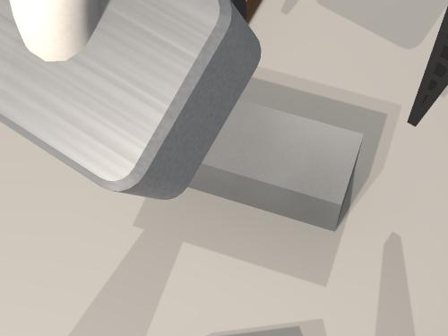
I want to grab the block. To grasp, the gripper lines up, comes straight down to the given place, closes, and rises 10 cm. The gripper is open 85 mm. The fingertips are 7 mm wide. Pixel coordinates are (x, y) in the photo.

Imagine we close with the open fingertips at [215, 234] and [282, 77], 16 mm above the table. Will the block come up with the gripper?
Yes
